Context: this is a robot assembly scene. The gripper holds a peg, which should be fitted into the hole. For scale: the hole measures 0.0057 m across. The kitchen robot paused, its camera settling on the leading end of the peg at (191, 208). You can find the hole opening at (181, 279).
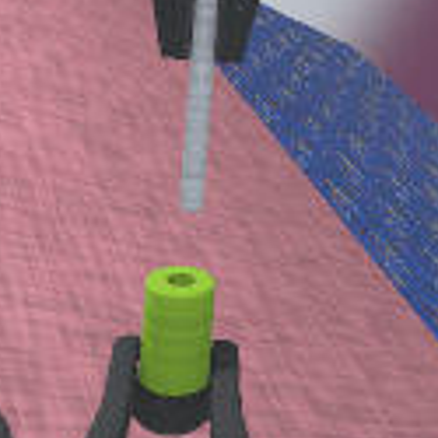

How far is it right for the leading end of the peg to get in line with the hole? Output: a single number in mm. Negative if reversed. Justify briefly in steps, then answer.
Tip at (191, 208), hole at (181, 279)
Gap along the axis ≈ 10.6 mm
Pushed straight in, it lands at (186, 264)
Its miss has a component of 4.4 px right
Scale that way ≈ 5.19 px/mm
Offset = 4.4 / 5.19 = 0.8 mm
So: -0.8
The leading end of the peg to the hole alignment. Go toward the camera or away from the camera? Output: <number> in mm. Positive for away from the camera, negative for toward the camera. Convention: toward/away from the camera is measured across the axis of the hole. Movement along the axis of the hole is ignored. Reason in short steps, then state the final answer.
Tip at (191, 208), hole at (181, 279)
Gap along the axis ≈ 10.6 mm
Pushed straight in, it lands at (186, 264)
Its miss has a component of 15.5 px away from the camera
Scale that way ≈ 2.2 px/mm
Offset = 15.5 / 2.2 = 7.0 mm
So: -7.0
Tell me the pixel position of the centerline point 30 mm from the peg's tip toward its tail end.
(202, 55)
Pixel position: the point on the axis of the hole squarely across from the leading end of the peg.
(185, 221)
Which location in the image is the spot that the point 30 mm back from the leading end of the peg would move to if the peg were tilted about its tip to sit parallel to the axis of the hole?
(202, 55)
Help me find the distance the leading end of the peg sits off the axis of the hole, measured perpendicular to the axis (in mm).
7.1 mm
